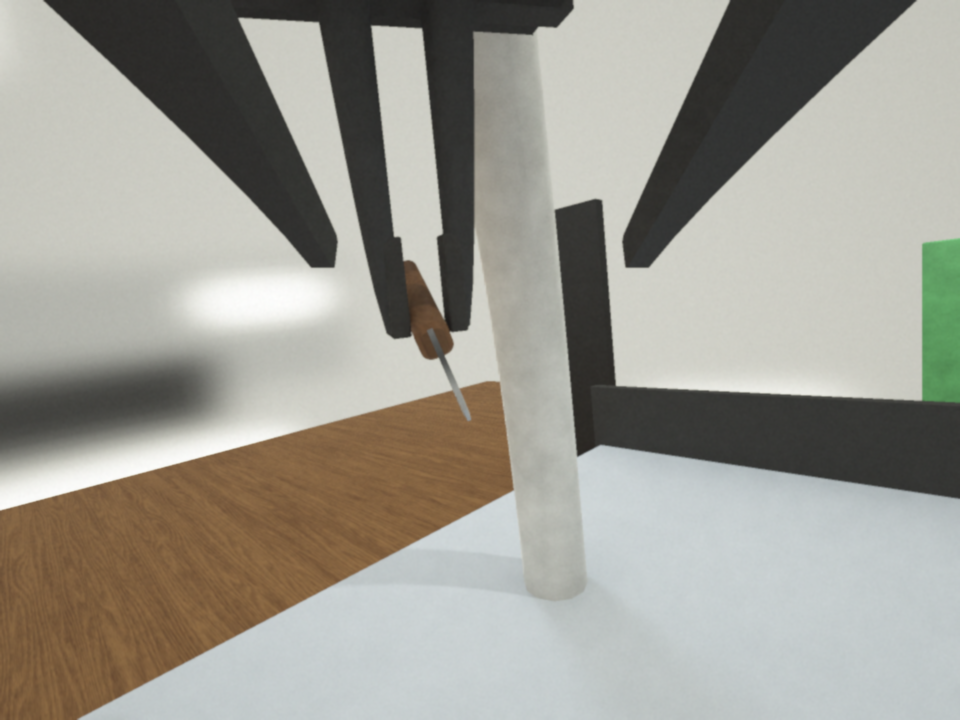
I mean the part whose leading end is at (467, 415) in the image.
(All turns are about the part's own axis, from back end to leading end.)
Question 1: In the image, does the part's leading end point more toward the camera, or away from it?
Toward
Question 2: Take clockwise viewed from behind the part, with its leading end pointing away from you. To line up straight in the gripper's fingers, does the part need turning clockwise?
No
